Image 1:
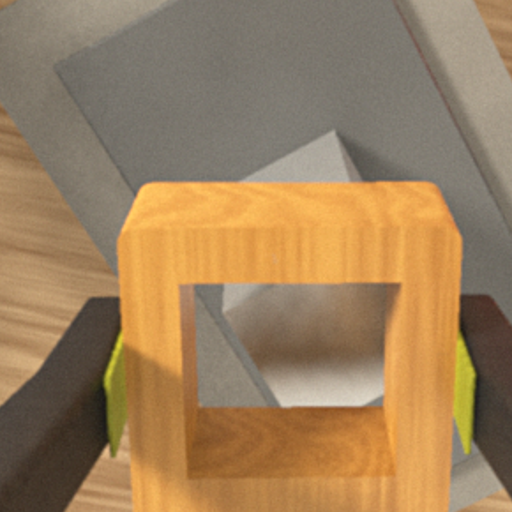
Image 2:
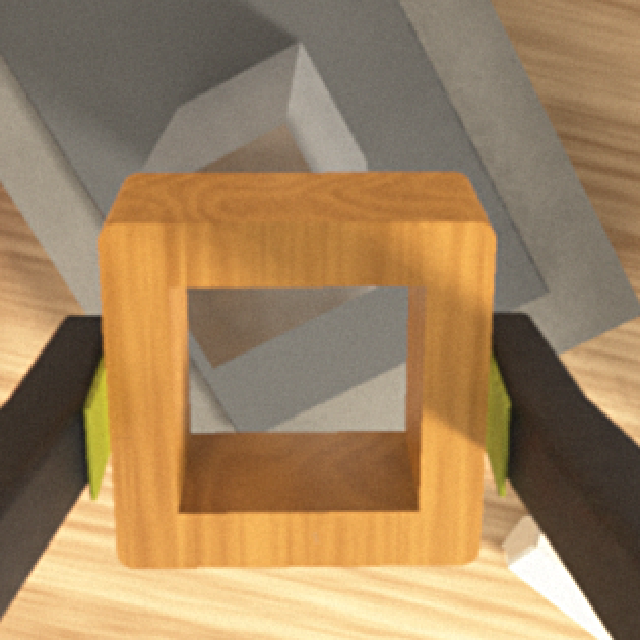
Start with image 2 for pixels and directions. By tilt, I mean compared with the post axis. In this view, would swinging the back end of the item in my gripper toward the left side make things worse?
No
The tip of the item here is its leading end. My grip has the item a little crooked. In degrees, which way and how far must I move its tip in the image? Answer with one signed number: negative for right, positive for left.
-2°
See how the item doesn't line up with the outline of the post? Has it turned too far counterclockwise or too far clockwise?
clockwise
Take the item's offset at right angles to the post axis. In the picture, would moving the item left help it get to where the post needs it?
Yes
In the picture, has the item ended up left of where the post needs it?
No
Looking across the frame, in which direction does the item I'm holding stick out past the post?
To the right.
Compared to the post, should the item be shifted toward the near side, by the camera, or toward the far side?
Toward the near side, 6.0 mm.
